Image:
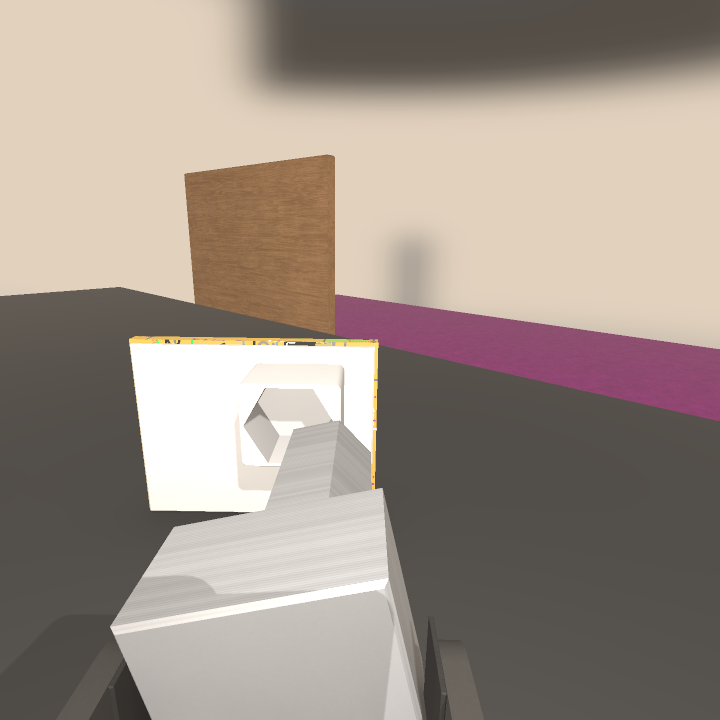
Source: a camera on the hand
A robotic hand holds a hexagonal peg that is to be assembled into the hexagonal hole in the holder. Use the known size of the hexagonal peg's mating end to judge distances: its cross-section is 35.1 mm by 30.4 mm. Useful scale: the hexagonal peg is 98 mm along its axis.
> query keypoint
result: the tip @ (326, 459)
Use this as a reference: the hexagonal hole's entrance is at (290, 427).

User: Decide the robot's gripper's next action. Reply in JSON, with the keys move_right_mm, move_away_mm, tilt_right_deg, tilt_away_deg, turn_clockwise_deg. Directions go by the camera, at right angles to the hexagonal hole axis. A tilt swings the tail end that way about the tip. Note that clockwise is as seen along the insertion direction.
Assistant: {"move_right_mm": -16.3, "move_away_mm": -9.3, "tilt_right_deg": 0, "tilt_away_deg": 0, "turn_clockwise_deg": 13}
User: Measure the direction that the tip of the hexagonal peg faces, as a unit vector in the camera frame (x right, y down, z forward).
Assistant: [0.01, -0.27, 0.96]
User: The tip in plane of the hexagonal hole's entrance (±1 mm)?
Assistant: Yes
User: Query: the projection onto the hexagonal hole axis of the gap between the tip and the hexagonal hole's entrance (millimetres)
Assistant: 0.1 mm
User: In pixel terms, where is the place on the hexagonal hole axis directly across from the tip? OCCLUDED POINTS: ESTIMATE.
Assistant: (289, 427)
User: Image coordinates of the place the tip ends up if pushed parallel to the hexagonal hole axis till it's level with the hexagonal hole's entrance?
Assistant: (326, 459)
